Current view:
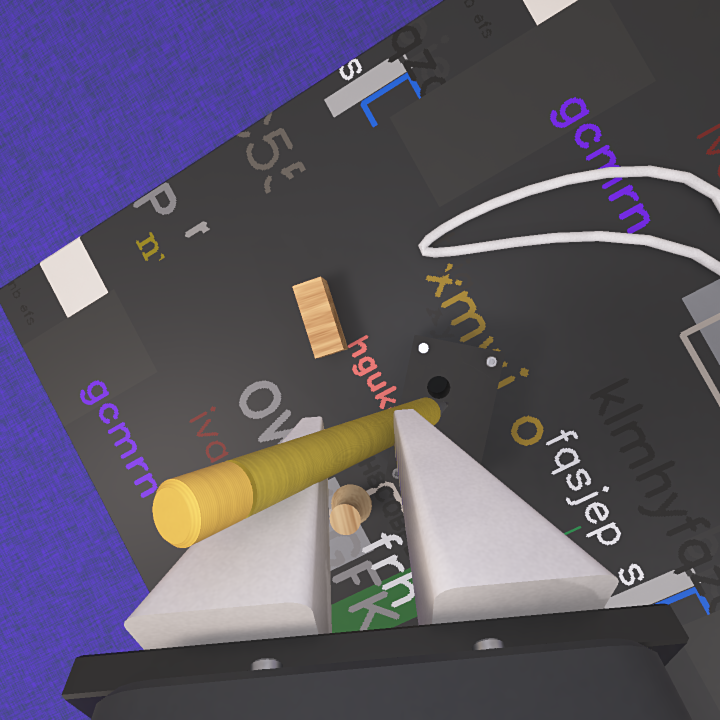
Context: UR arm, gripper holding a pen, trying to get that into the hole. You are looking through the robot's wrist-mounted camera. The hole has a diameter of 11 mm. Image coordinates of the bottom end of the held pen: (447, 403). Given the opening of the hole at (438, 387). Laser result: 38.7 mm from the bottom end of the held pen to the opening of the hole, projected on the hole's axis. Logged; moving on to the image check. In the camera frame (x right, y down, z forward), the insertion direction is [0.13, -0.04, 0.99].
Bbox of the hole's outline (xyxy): [427, 376, 450, 398]
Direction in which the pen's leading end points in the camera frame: [0.49, -0.04, 0.87]
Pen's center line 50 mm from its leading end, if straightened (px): (458, 426)
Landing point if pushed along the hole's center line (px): (442, 393)

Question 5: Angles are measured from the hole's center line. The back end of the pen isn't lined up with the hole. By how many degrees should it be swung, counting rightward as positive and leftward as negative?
+22°

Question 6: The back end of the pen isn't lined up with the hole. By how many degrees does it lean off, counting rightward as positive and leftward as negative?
-22°

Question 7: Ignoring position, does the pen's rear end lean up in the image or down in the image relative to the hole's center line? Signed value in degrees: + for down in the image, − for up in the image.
+1

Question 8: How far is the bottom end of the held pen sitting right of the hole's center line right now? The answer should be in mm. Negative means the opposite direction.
+2

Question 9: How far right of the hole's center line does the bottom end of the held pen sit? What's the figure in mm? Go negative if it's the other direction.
+2

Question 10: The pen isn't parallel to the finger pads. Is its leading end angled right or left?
Right

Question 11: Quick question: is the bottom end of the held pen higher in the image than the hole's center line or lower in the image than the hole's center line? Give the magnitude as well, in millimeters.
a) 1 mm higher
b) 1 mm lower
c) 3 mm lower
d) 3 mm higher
c
